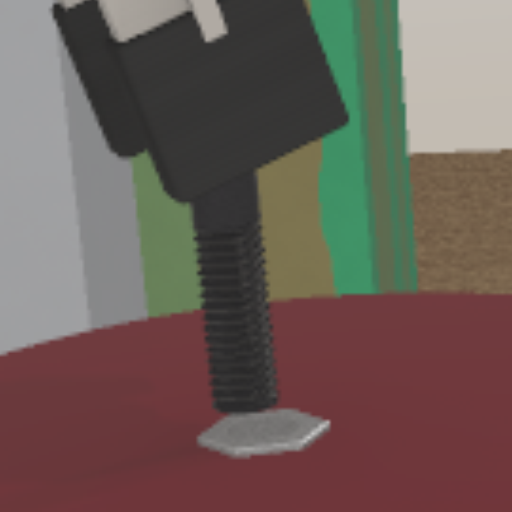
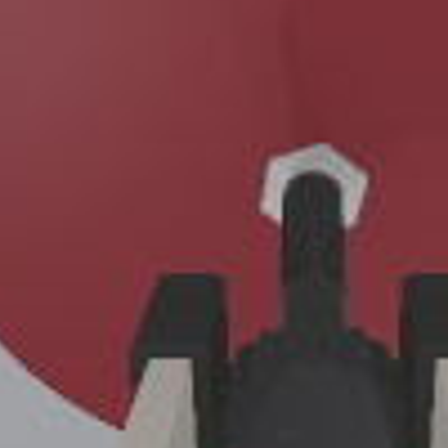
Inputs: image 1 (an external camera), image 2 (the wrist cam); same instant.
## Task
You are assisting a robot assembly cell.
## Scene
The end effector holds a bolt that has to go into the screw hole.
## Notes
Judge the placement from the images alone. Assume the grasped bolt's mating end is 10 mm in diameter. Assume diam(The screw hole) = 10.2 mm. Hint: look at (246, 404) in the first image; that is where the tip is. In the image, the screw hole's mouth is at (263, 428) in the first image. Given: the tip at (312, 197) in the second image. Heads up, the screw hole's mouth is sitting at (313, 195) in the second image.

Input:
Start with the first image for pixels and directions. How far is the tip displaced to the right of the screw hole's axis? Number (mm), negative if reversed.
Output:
-2.1

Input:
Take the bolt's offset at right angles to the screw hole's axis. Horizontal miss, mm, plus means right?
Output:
-2.1 mm

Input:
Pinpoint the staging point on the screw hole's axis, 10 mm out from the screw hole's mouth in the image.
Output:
(256, 360)

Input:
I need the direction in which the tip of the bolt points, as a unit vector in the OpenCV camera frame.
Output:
[0.11, 0.92, 0.38]

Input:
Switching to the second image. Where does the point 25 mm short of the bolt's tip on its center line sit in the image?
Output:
(313, 293)

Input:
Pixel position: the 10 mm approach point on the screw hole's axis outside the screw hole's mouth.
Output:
(313, 230)

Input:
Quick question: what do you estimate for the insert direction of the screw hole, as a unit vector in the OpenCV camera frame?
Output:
[0.00, -0.69, 0.73]

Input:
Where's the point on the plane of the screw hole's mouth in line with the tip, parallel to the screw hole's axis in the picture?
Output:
(312, 184)

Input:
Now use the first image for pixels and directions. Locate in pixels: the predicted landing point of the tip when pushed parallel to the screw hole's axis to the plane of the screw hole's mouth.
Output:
(248, 431)
